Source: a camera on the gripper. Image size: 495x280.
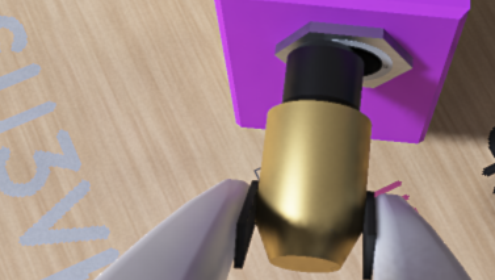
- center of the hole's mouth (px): (343, 61)
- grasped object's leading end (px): (326, 51)
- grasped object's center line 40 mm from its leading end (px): (305, 260)
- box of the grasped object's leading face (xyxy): [299, 39, 353, 62]
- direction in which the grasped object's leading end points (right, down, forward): [0.08, -0.93, 0.36]
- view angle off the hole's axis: 66°
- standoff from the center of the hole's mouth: 0.1 mm
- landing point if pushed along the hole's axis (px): (326, 50)
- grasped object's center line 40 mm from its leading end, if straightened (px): (305, 260)

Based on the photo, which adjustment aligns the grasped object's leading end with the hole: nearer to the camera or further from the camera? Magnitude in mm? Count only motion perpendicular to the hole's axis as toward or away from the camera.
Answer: further, 4.0 mm

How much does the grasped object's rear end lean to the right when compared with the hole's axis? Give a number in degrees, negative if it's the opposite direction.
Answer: 0
